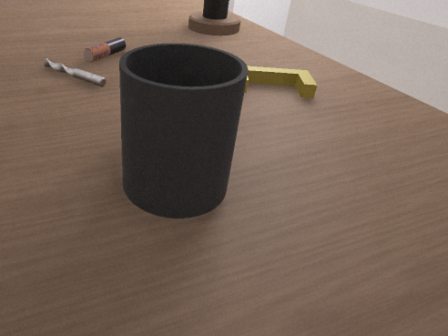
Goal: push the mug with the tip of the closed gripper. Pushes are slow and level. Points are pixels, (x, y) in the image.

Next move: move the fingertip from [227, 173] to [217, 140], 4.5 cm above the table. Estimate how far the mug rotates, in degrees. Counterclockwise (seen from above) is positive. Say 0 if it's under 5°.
24

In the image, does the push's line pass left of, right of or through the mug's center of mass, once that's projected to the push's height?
Right of it
